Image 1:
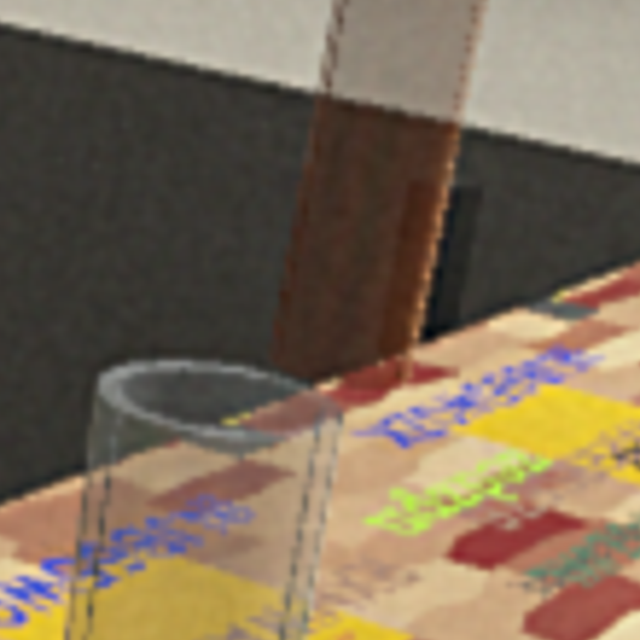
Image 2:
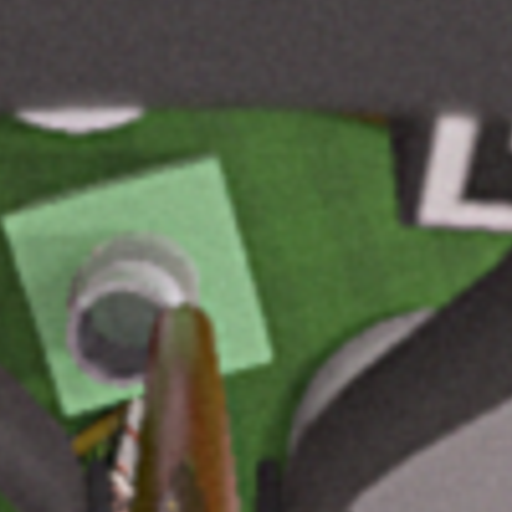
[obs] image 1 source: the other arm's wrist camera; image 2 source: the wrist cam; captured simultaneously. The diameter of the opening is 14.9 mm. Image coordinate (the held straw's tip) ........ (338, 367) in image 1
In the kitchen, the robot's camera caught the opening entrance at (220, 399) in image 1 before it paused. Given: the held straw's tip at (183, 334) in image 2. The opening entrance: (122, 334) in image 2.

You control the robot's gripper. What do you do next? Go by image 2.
Move the held straw 0.0097 m left. Then push it straight in.
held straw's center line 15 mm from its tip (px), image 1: (378, 163)
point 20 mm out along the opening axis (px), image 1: (263, 119)
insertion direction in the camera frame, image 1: [-0.10, 0.90, 0.42]
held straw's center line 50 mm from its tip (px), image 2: (183, 398)
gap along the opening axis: 0.0021 m
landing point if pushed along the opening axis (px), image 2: (183, 331)
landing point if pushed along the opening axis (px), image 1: (333, 394)
